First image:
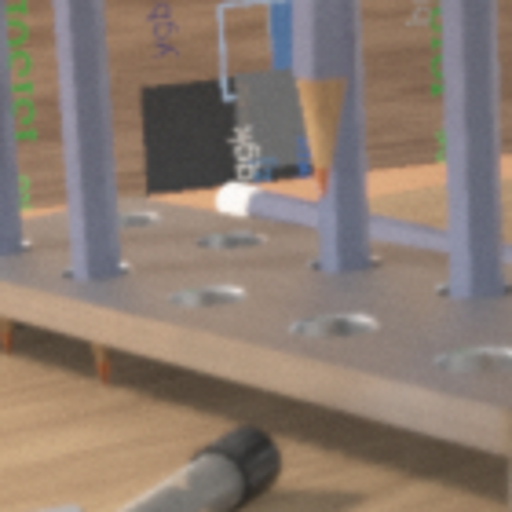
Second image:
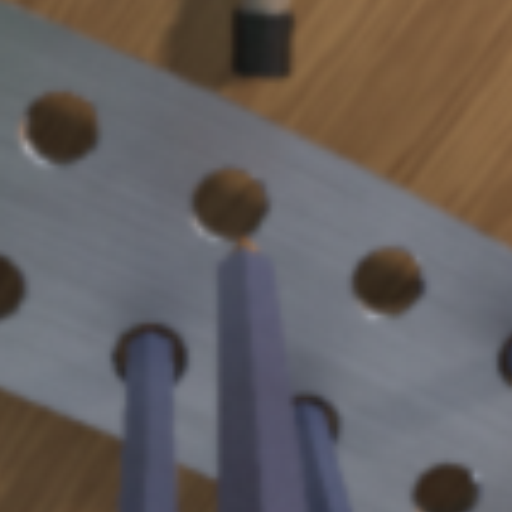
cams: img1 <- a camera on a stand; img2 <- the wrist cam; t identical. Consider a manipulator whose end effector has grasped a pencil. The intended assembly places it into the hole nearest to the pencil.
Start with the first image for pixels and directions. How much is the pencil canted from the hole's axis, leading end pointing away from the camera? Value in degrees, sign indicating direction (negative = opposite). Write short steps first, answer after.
If it were straight, the pencil would be seen about 79° from end-on
It's seen about 77° from end-on
Its rear end leans 79 - 77 = 2° closer to the camera, so its leading end points farther from the camera
So: 2
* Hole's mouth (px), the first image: (334, 326)
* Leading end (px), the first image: (322, 197)
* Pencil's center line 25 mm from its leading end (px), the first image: (322, 50)
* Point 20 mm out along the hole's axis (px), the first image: (329, 212)
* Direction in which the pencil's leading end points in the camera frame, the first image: [0.05, 0.97, 0.25]
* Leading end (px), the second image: (243, 239)
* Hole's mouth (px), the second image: (229, 205)
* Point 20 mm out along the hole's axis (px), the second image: (236, 235)
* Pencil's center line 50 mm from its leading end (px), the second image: (250, 342)
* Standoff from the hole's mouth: 22.5 mm
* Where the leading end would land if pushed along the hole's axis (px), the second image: (235, 206)
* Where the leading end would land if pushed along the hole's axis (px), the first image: (328, 325)
